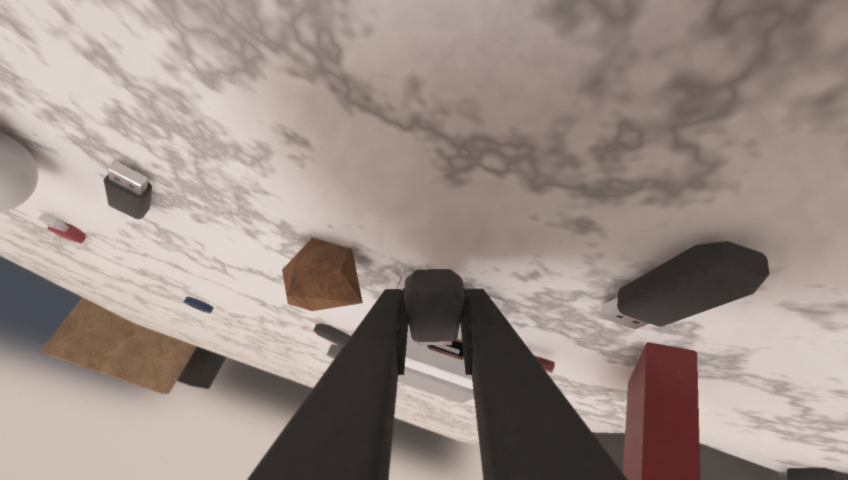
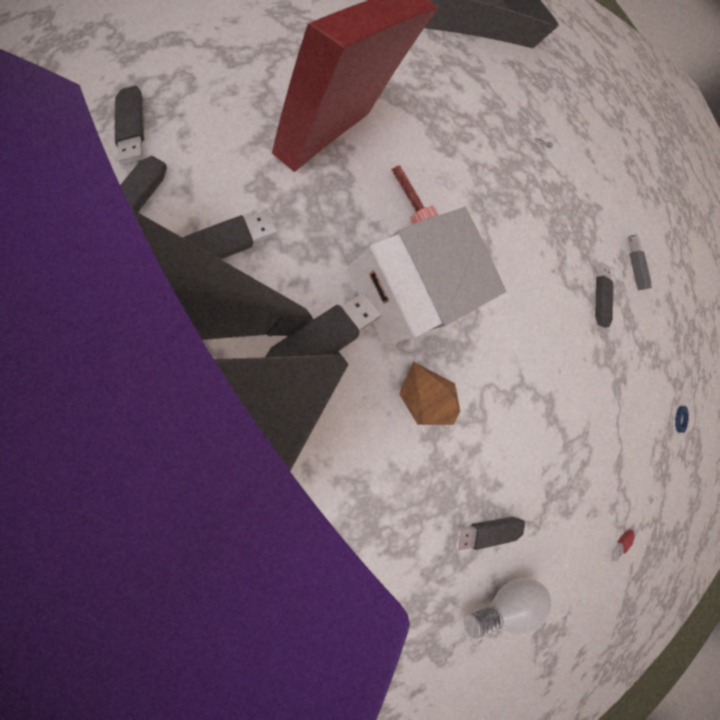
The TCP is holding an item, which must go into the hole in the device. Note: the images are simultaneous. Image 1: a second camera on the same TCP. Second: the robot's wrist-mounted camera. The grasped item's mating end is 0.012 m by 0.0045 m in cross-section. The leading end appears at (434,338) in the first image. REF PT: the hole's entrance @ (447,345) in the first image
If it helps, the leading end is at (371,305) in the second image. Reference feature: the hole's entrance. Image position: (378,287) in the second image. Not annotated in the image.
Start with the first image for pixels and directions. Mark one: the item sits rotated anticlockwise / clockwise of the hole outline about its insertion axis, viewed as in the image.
anticlockwise
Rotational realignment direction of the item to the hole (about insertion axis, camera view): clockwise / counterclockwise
clockwise
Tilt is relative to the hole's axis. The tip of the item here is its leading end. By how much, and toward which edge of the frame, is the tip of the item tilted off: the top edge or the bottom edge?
4° toward the bottom edge
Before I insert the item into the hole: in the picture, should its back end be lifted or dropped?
Dropped
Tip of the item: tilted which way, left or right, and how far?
6° to the right
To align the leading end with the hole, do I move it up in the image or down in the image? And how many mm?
Down, 0.6 mm
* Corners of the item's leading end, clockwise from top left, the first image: (417,332), (451,332), (451,345), (417,345)
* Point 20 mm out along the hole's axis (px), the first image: (456,332)
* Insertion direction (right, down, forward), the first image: [-0.09, 0.46, 0.88]
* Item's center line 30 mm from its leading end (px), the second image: (311,345)
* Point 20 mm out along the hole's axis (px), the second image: (337,306)
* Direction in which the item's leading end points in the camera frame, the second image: [0.78, -0.55, 0.30]
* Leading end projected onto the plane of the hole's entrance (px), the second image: (385,298)
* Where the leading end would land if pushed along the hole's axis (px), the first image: (432,343)
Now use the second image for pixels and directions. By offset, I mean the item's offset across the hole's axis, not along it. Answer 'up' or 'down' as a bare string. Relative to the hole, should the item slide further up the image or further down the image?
up
